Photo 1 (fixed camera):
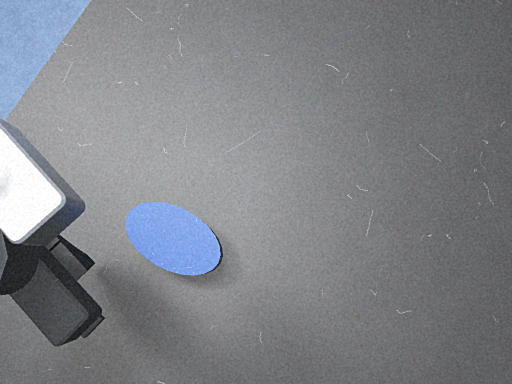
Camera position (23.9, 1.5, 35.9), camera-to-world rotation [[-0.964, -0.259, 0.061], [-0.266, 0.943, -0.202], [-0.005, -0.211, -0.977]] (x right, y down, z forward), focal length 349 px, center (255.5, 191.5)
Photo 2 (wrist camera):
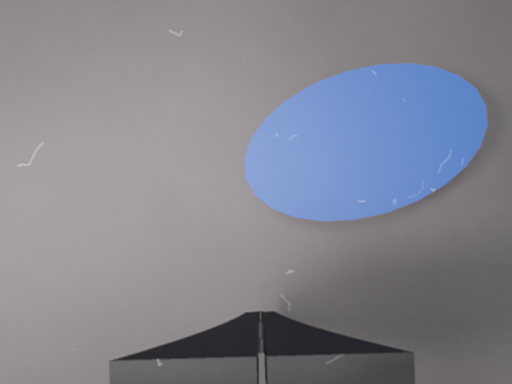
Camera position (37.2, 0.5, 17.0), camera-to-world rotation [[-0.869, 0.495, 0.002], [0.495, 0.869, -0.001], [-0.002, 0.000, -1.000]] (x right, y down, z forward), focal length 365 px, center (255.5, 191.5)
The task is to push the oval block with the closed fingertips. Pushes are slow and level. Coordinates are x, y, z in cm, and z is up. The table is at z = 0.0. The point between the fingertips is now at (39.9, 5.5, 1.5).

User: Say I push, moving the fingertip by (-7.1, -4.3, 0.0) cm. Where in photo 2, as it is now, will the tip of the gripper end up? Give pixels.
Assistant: (356, 152)

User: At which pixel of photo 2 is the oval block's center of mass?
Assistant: (357, 146)

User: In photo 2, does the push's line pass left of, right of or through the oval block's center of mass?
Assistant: Through it

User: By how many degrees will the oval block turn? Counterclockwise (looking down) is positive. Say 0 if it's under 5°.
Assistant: 0

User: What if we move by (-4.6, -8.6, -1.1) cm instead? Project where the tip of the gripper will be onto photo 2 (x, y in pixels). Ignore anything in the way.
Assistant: (253, 100)

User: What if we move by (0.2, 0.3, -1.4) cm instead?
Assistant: (259, 322)

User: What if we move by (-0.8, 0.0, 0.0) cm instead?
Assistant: (277, 314)

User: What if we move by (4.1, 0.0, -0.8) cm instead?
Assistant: (180, 364)
